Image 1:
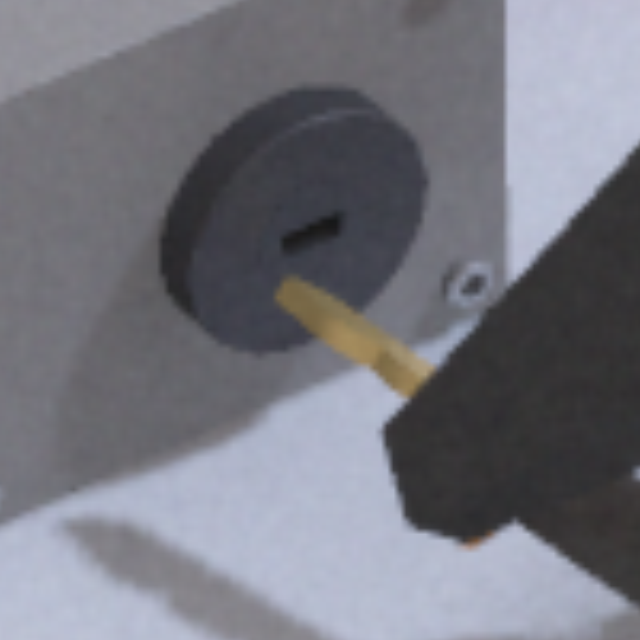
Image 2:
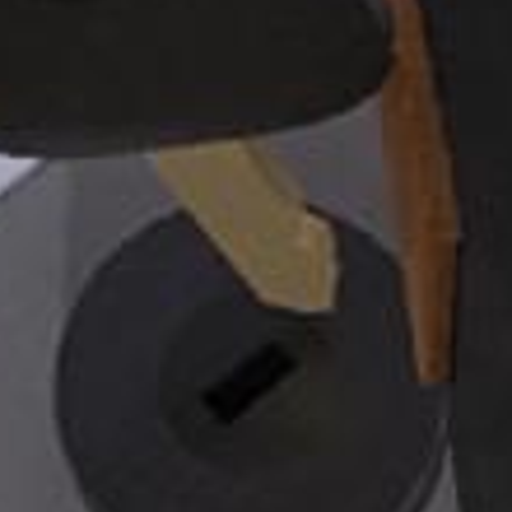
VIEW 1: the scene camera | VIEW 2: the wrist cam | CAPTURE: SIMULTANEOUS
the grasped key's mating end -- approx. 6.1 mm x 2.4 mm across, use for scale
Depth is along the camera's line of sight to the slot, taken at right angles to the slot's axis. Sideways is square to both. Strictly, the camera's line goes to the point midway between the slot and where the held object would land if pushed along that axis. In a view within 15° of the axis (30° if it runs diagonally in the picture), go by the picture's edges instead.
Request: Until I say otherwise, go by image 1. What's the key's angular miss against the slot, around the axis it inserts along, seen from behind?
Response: 37 degrees clockwise
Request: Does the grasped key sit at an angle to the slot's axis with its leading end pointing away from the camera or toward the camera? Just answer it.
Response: toward
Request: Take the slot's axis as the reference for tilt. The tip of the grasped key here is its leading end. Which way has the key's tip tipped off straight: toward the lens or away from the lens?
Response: Toward the lens, by 10°.
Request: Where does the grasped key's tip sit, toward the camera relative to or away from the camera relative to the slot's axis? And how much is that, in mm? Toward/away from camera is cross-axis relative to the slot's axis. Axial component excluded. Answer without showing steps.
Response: toward, 3.8 mm
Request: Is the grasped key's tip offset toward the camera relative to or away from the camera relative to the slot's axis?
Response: toward
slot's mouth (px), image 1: [311, 235]
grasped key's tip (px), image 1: [285, 289]
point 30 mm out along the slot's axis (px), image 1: [517, 404]
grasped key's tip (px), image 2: [319, 292]
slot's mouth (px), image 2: [248, 381]
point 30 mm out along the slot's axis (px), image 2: [207, 210]
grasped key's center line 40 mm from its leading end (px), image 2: [140, 56]
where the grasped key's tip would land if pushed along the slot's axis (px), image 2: [323, 319]
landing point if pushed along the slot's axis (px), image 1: [252, 261]
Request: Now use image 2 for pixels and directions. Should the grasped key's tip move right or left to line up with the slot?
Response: left
